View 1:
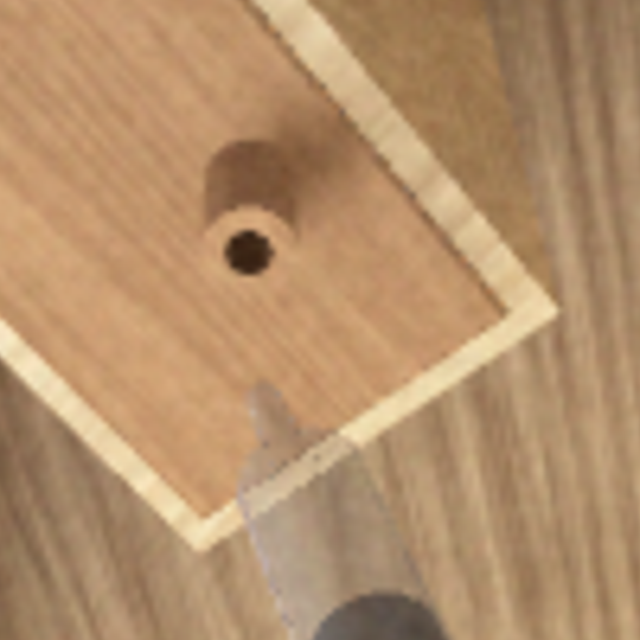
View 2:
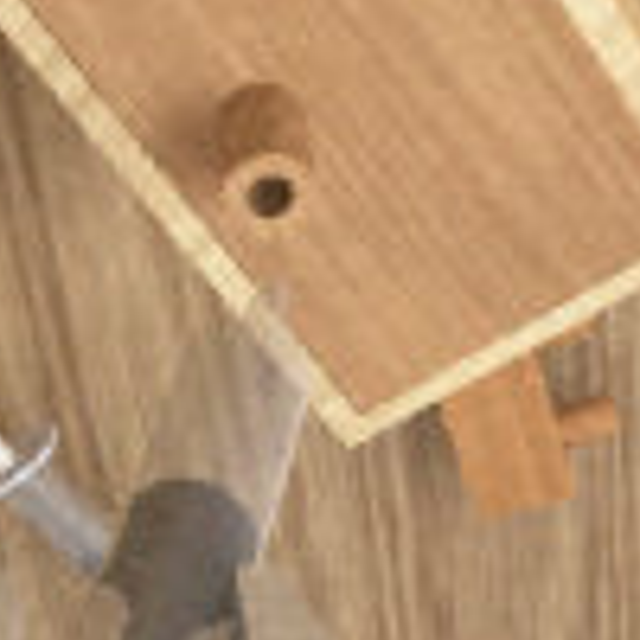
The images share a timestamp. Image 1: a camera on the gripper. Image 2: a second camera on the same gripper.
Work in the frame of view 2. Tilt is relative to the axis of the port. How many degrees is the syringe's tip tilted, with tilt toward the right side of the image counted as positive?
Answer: 12.9°

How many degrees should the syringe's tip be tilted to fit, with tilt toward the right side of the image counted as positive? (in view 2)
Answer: -12.9°

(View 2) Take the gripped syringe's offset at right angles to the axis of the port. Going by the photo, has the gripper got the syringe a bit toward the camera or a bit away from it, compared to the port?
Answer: A bit toward the camera, 3.2 mm.

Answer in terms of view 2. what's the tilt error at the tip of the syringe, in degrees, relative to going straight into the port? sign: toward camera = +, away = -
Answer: -3.4°
